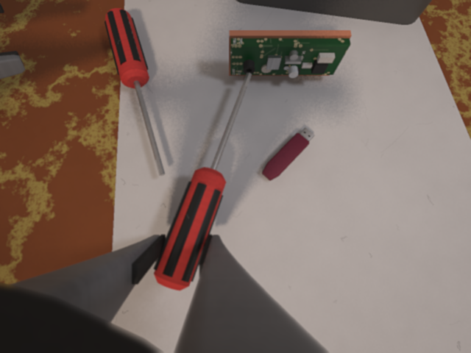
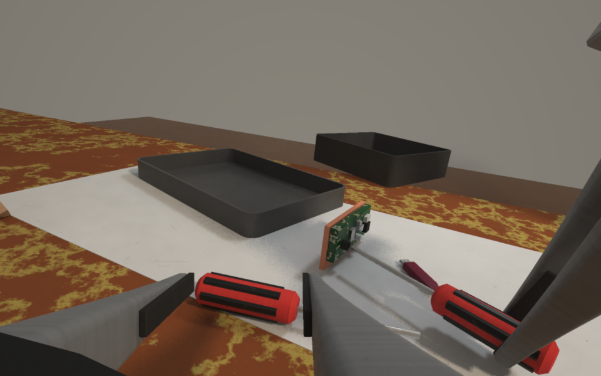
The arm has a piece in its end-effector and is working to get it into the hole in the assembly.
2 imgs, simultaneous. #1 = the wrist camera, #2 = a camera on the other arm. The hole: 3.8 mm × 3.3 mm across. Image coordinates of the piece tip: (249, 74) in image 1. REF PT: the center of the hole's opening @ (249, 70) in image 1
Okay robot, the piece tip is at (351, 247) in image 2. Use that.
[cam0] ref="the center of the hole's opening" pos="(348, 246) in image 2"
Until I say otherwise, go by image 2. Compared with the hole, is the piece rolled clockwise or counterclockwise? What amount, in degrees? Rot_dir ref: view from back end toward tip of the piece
Can't tell exactly from this view: probably between 30° clockwise and 18° counterclockwise. A closer look or another angle would help.

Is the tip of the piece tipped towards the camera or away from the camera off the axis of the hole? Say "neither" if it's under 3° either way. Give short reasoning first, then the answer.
If it were straight, the piece would be seen about 73° from end-on
It's seen about 57° from end-on
Its back end leans 73 - 57 = 16° towards the camera, so its tip points away from the camera
Answer: away

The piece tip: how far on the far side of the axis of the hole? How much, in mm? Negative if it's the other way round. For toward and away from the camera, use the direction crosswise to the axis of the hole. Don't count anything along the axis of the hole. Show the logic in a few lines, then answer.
Image 2: tip at (351, 247), hole at (348, 246)
Image 1: tip at (249, 74), hole at (249, 70)
Let g be the gap along the axis, d the offset away from image 2's camera, and s the offset downward in image 2
s ≈ 0.0 mm
In image 2 it looks 2.5 mm out along the axis: 0.96 g + 0.3 d = 2.5
In image 1 it looks 0.0 mm across the axis (right is positive): 0.83 d - 0.55 s = 0.0
Solving: g = 2.6 mm, d = 0.0 mm
Answer: 0.0

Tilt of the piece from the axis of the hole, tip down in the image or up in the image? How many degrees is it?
up, 9°
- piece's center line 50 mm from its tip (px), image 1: (222, 144)
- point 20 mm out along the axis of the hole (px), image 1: (249, 98)
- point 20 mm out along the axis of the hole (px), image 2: (374, 255)
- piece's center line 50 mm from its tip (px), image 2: (410, 280)
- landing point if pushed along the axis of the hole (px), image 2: (348, 246)
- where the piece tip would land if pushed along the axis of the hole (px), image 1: (249, 70)
